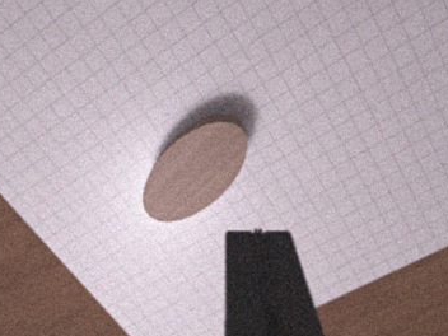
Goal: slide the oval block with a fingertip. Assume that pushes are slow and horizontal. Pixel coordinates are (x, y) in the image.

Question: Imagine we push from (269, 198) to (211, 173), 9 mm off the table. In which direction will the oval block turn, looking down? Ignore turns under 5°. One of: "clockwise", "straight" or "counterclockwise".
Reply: straight

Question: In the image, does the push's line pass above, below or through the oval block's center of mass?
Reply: Through it

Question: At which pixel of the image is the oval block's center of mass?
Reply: (194, 168)
